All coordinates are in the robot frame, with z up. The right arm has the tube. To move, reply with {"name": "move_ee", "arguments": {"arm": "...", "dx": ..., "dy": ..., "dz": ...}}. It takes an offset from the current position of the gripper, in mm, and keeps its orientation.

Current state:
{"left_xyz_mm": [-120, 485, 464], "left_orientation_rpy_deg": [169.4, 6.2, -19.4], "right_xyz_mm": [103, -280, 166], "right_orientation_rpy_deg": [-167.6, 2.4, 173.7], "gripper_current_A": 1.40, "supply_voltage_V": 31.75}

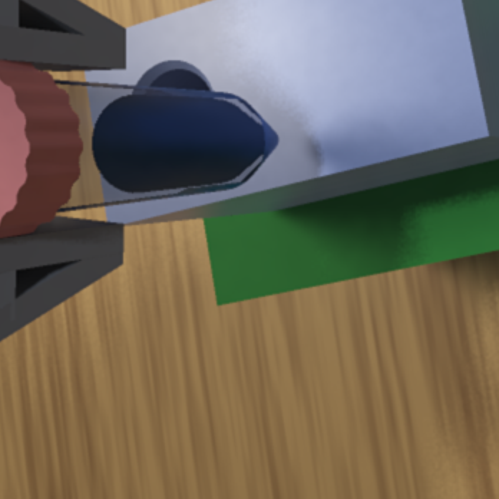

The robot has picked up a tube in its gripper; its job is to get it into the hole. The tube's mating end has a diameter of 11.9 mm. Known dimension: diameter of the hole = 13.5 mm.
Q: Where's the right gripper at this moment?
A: [103, -280, 166]

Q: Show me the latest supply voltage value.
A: 31.75 V
